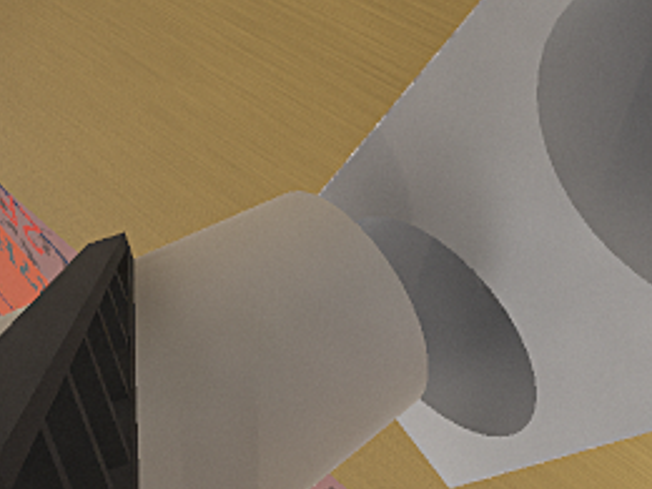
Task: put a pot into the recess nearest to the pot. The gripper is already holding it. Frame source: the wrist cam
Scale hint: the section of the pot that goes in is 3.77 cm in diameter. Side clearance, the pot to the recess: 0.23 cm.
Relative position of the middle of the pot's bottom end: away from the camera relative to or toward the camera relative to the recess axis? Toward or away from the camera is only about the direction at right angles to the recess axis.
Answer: Toward

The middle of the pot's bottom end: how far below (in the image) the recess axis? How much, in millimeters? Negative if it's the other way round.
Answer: -11.7

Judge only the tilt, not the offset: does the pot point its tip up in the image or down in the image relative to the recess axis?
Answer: Down

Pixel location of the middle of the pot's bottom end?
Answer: (342,301)

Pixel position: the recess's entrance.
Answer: (430,329)

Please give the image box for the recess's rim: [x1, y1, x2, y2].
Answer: [339, 216, 536, 436]

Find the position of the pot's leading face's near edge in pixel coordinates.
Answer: (388,261)

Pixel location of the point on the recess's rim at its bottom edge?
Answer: (513,434)

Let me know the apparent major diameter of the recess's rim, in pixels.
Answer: 266

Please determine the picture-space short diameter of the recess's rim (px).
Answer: 127

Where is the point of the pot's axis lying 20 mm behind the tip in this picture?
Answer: (237,365)

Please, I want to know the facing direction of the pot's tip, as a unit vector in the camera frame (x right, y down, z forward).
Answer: [0.83, -0.48, 0.28]

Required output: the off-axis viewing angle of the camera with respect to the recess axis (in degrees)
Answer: 62

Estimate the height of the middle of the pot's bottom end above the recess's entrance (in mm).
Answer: 12.4

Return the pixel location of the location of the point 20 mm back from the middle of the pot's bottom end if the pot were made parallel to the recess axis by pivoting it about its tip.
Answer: (243,374)

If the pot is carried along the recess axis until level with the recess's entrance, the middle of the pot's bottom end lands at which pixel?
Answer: (400,258)

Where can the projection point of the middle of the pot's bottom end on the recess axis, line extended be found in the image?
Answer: (374,372)
